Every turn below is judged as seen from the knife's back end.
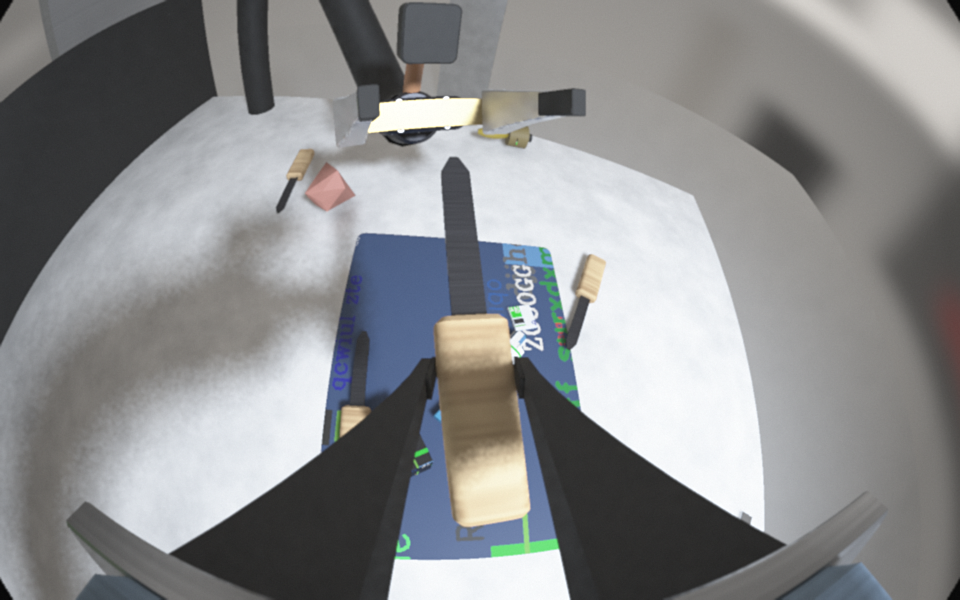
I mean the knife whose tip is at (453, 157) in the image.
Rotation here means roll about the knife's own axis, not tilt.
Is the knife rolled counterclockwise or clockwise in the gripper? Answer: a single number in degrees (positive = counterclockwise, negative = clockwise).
-10
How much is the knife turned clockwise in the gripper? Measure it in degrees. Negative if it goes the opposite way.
10
